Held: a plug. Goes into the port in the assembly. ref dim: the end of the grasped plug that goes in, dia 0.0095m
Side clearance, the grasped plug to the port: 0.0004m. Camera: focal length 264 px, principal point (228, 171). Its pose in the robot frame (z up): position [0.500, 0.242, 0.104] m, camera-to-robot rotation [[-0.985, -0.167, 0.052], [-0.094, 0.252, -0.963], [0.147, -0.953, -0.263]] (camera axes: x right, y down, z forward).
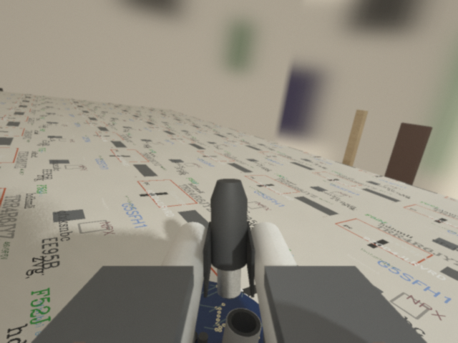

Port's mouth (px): (243, 321)
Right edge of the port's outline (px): (256, 325)
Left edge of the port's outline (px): (231, 318)
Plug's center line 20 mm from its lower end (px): (229, 247)
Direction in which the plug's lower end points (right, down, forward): [0.00, 0.99, 0.15]
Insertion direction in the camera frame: [-0.15, 0.95, 0.26]
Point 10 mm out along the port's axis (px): (248, 301)
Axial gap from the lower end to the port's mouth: 8.9 mm
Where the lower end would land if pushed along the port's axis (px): (225, 312)
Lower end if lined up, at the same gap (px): (247, 303)

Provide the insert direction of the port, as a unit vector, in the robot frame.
[0.00, 0.00, -1.00]

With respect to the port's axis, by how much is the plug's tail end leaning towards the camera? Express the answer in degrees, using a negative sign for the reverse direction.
-5

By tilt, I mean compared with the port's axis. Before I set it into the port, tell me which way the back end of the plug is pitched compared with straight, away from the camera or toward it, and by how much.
Away from the camera by 5°

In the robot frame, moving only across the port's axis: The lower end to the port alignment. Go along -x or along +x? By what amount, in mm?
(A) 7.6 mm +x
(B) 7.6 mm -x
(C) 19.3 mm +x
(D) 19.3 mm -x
B

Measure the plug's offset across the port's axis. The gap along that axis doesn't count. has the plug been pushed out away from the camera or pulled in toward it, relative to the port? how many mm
pushed out away from the camera, 2.6 mm

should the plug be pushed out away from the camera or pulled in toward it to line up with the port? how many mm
pulled in toward the camera, 2.6 mm

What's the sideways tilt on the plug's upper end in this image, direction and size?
Left, 9°

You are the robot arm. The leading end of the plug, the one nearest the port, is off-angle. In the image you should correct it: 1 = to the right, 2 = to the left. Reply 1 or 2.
2

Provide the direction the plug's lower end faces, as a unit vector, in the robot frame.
[-0.16, 0.10, -0.98]

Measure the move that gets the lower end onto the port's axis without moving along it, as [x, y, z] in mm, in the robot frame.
[-7.6, 3.2, 0.0]

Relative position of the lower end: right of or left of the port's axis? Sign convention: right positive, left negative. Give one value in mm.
-7.9

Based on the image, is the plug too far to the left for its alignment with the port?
Yes
